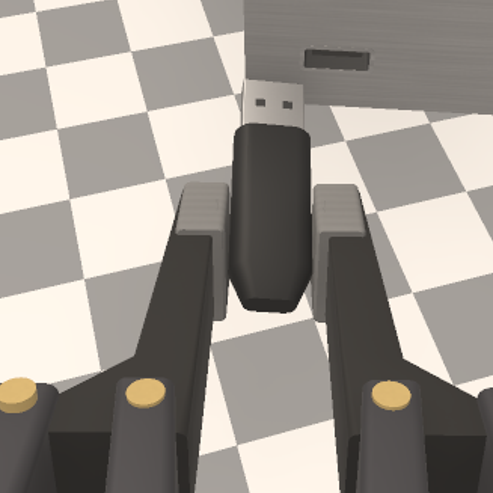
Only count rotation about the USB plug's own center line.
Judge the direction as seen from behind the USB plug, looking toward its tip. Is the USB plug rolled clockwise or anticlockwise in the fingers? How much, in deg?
7.1° clockwise
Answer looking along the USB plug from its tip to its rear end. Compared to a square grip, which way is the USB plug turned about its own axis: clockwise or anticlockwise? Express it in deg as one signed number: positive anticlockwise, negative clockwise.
7.1
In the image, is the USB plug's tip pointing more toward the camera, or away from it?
Away
